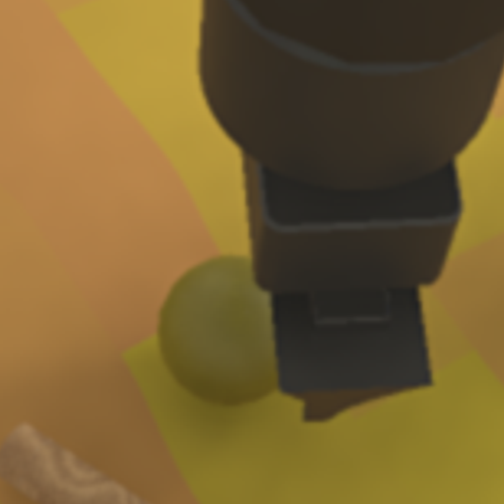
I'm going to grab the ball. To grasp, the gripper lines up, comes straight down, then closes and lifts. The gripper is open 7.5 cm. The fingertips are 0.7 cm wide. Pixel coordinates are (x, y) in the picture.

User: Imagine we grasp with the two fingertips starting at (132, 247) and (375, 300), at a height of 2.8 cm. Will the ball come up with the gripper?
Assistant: No
